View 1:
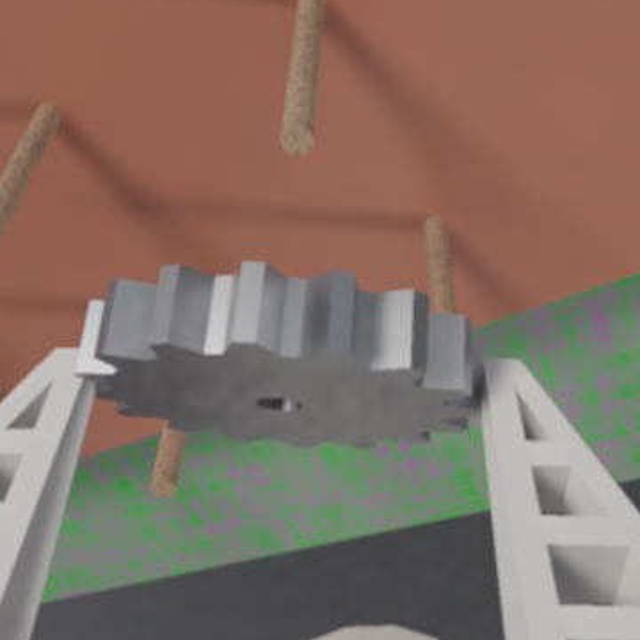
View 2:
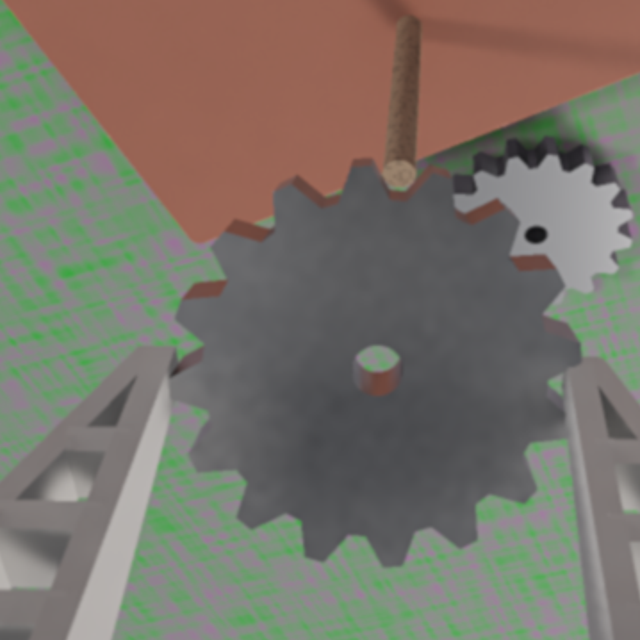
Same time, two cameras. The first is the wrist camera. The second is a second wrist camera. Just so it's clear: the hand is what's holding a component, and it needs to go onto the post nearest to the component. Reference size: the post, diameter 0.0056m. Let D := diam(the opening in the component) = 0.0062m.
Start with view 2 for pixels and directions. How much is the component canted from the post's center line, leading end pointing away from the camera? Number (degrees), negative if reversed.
28
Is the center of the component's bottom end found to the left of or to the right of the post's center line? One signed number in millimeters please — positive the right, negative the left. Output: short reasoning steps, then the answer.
Leading end at (377, 348), post at (399, 174)
Gap along the axis ≈ 42.6 mm
Pushed straight on, it lands at (393, 162)
Its miss has a component of 7.1 px to the left
Scale that way ≈ 5.99 px/mm
Offset = 7.1 / 5.99 = 1.2 mm
Final answer: -1.2
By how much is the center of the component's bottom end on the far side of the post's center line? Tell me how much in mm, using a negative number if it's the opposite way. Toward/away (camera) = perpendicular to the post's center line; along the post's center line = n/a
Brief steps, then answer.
View 2: leading end at (377, 348), post at (399, 174)
View 1: leading end at (286, 335), post at (297, 140)
Let g be the gap along the axis, d the offset away from view 2's camera, and s the offset to the right in view 2
s ≈ -1.2 mm
In view 2 it looks 22.8 mm out along the axis: 0.58 g + 0.82 d + 0.01 s = 22.8
In view 1 it looks 25.2 mm out along the axis: 0.55 g - 0.84 d + 0.03 s = 25.2
Solving: g = 42.5 mm, d = -2.2 mm
Final answer: -2.2
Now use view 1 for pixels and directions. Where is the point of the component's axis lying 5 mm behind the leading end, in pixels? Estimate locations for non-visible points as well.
(282, 374)
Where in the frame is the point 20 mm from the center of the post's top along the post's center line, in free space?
(289, 214)
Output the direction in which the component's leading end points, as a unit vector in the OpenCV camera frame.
[0.07, -0.87, 0.49]
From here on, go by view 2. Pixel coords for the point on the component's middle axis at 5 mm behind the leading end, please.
(377, 360)
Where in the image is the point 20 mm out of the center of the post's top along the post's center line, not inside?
(393, 250)
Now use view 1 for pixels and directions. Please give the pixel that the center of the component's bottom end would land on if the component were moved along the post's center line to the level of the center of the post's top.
(303, 152)
